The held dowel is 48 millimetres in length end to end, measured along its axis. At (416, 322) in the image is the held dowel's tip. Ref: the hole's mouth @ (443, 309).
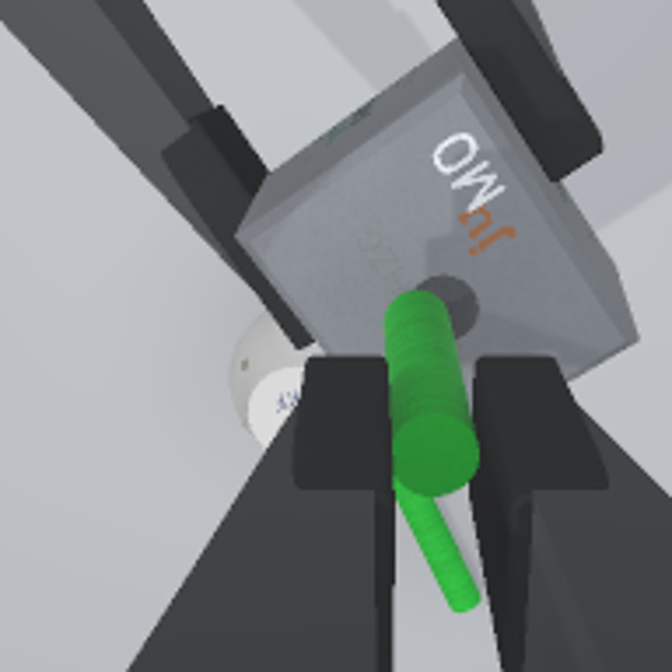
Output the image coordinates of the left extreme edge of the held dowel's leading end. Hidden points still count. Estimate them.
(383, 320)

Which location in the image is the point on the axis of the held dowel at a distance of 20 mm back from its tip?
(422, 368)

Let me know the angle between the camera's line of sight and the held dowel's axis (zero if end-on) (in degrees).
15.7

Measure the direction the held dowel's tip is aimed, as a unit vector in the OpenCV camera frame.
[0.01, -0.38, 0.92]

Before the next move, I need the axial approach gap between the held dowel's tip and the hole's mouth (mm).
1

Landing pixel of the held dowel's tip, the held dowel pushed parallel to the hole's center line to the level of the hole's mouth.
(417, 318)

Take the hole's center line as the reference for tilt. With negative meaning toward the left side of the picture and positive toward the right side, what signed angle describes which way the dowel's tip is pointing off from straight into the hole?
-3.6°

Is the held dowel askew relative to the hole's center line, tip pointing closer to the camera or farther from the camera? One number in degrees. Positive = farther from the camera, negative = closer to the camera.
6.0

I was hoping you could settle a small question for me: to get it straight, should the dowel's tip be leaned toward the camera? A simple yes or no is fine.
Yes
